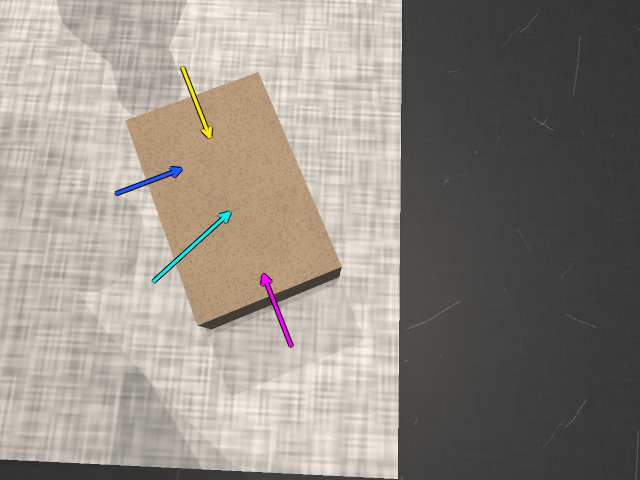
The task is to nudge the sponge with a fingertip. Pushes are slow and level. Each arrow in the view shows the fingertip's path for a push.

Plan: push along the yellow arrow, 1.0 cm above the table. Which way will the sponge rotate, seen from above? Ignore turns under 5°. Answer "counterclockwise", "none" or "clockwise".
none
